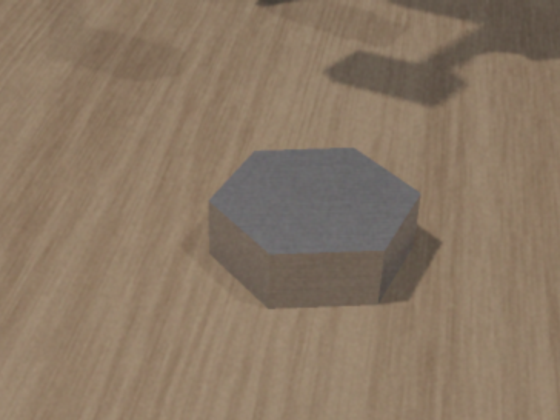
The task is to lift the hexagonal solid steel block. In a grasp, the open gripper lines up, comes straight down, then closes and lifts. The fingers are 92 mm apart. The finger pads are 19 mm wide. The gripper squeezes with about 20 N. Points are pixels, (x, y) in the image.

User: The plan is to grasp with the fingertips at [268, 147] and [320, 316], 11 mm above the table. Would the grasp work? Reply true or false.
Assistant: true
